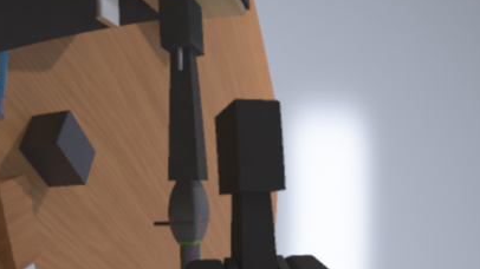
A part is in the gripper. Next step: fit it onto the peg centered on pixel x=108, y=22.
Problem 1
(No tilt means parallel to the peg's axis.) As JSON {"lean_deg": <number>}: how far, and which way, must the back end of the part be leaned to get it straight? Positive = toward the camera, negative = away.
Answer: {"lean_deg": -4}
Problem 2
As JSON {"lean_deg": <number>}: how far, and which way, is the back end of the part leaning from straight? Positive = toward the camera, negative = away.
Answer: {"lean_deg": 4}
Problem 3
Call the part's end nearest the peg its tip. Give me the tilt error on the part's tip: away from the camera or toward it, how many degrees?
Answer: Away from the camera, 4°
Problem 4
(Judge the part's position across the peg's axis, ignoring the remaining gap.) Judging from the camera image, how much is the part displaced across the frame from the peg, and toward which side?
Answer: 21.2 mm toward the right
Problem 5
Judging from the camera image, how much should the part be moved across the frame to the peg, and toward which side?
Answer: 21.2 mm toward the left
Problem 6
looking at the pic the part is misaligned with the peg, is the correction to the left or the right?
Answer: to the left
